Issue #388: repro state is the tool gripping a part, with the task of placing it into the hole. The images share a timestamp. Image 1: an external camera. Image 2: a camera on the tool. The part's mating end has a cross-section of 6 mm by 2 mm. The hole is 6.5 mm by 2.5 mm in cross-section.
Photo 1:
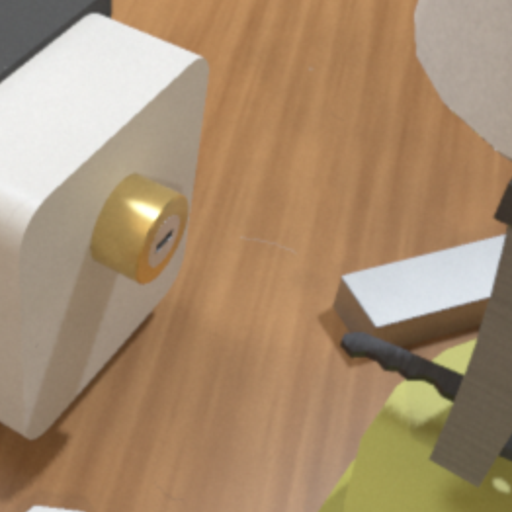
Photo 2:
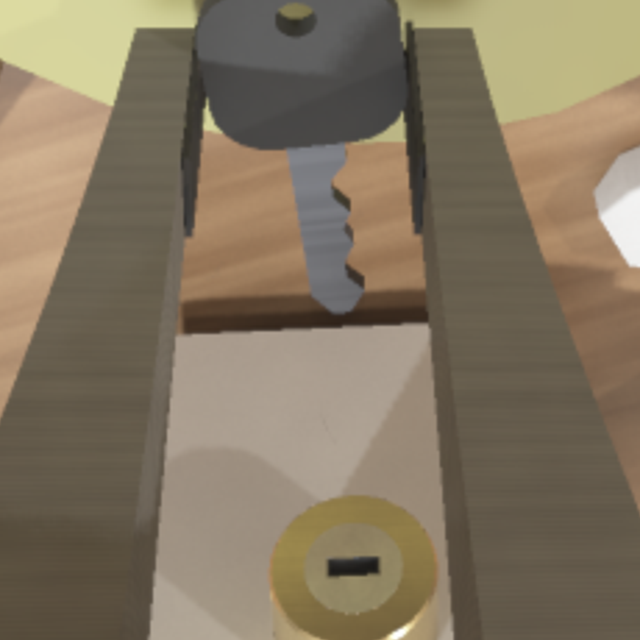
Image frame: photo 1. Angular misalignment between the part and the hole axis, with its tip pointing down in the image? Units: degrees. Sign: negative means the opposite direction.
3

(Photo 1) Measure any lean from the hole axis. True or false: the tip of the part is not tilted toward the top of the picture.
True

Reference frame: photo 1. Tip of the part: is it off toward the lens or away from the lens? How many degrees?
Toward the lens, 3°

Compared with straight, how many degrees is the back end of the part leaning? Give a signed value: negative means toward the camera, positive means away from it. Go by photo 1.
+3°

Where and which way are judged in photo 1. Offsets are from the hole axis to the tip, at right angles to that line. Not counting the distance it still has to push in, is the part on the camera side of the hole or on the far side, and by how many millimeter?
On the far side, 2.2 mm.

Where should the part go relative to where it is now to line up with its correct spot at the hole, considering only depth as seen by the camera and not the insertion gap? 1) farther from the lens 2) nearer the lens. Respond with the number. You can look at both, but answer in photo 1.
2

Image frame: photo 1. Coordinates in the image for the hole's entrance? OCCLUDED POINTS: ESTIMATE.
[164, 241]

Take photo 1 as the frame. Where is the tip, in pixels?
[342, 339]

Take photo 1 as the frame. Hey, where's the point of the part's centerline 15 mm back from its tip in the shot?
[415, 370]

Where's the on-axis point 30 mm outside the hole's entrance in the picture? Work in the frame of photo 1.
[292, 304]

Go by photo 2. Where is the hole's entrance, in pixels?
[353, 566]

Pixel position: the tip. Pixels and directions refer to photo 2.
[342, 305]

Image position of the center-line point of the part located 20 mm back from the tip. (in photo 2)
[320, 167]

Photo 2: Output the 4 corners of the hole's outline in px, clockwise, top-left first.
[326, 558], [379, 556], [380, 574], [326, 577]

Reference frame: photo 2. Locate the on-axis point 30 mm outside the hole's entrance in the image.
[346, 398]

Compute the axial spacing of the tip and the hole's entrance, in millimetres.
41.4

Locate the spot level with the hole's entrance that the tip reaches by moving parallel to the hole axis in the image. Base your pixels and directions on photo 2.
[351, 545]

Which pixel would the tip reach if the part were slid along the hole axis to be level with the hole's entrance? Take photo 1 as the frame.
[163, 250]
